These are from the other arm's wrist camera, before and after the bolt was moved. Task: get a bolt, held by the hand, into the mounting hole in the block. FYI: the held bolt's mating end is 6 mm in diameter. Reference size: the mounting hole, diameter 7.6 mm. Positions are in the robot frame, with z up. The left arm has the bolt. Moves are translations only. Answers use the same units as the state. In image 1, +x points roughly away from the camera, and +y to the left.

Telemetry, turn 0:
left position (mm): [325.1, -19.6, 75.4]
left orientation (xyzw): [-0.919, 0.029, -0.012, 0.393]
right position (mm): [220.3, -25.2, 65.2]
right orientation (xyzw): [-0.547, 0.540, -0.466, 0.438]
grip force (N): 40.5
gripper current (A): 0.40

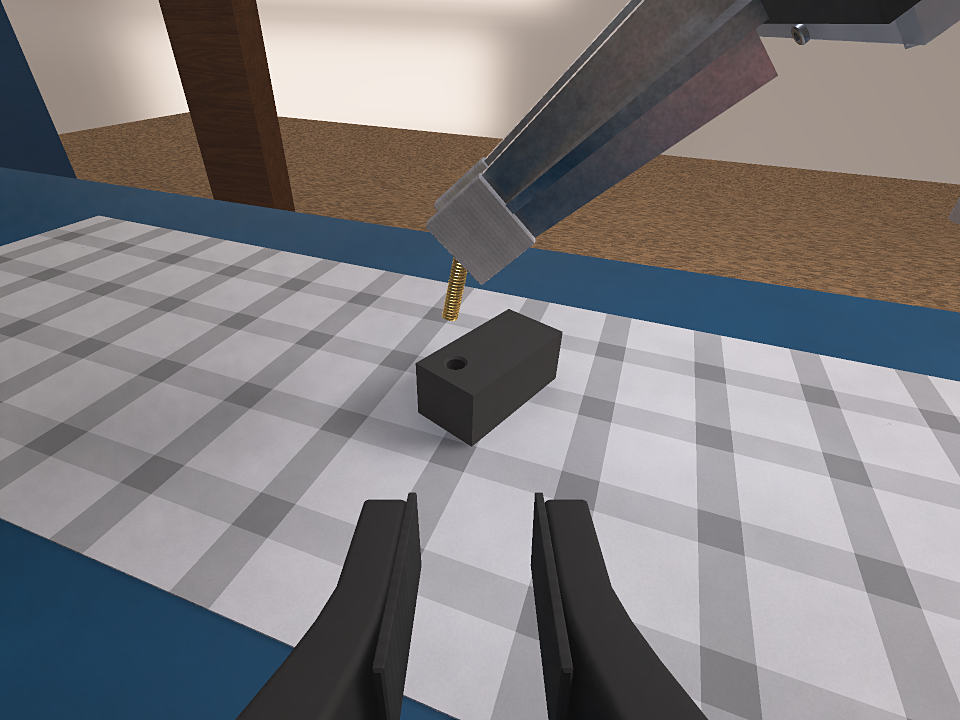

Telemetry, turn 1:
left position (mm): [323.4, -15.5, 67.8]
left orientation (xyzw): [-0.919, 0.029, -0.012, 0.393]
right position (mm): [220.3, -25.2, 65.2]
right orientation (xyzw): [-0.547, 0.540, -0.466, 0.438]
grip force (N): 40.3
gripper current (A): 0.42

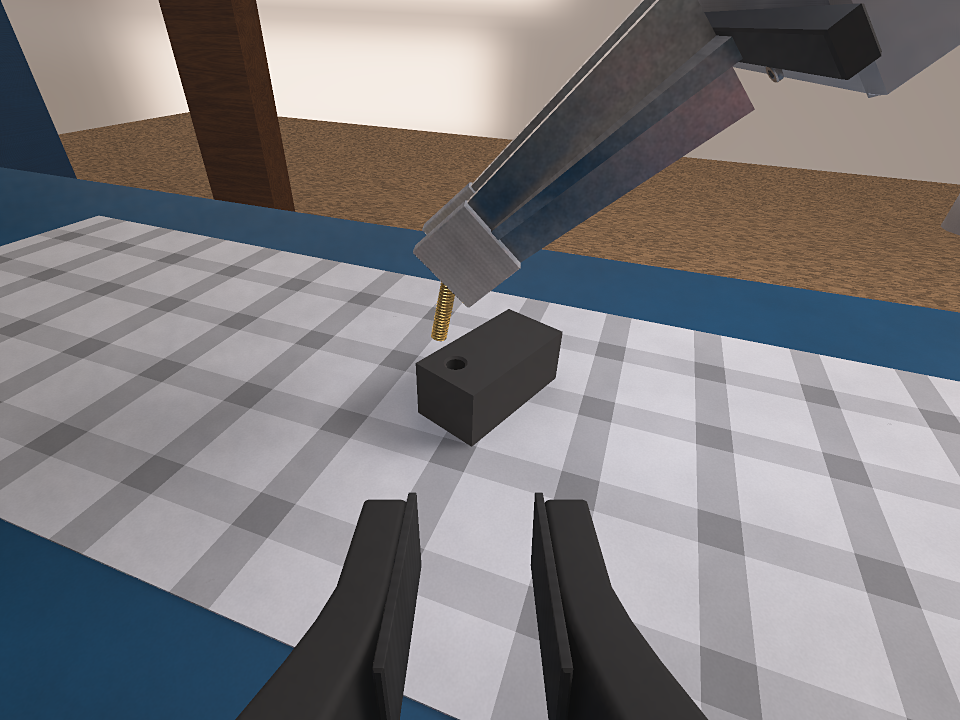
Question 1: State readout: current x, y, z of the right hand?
[220.3, -25.2, 65.2]
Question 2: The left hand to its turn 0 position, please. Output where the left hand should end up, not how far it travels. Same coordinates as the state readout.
[325.1, -19.6, 75.4]
